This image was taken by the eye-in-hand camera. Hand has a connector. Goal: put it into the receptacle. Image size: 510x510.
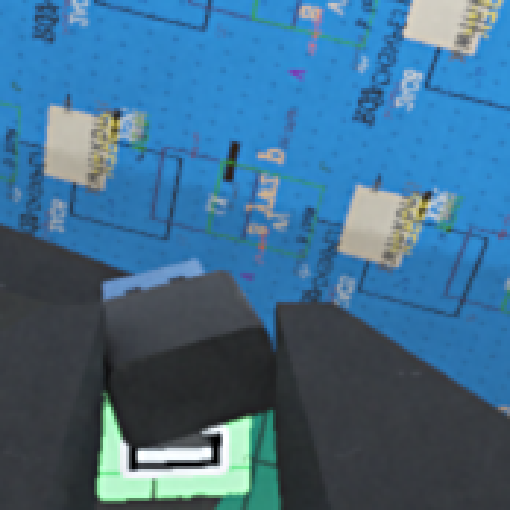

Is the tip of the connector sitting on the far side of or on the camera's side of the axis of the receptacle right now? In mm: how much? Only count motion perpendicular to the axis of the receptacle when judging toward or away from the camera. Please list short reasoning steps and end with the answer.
Leading end at (152, 288), receptacle at (174, 451)
Gap along the axis ≈ 12.6 mm
Pushed straight in, it lands at (149, 257)
Its miss has a component of 195.8 px towards the camera
Scale that way ≈ 7.61 px/mm
Offset = 195.8 / 7.61 = 25.7 mm
Answer: camera's side, 25.7 mm
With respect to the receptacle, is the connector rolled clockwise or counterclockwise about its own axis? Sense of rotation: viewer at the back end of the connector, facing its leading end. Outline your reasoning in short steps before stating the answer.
Across its leading end, its midline runs from (103, 301) to (200, 275)
Matched to the receptacle, that would run from (102, 291) to (201, 285)
So it's rolled about 12° counterclockwise
Answer: counterclockwise
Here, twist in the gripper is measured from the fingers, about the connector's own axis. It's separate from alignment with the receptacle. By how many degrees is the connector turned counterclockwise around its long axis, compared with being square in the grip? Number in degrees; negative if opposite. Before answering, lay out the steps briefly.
Across its leading end, its midline runs from (103, 301) to (200, 275)
Square in the fingers, that would run from (102, 291) to (201, 285)
So it's rolled about 12° counterclockwise
Answer: 12
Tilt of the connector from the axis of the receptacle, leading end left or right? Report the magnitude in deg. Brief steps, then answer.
Leading end at (152, 288)
30 mm back along its center line: (194, 383)
If it were straight, that would be at (161, 385)
The difference has a component of 33.9 px right
At about 10.13 px/mm, that's 33.9 / 10.13 = 3.3 mm
Its back end leans asin(3.3 / 30) = 6° that way, so its leading end points left
Answer: left, 6 degrees
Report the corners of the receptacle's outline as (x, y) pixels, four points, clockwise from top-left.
(127, 434), (222, 431), (221, 467), (126, 471)
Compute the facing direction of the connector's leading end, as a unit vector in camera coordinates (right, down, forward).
[-0.23, -0.04, 0.97]
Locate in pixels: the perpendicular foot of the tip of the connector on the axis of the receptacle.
(179, 496)
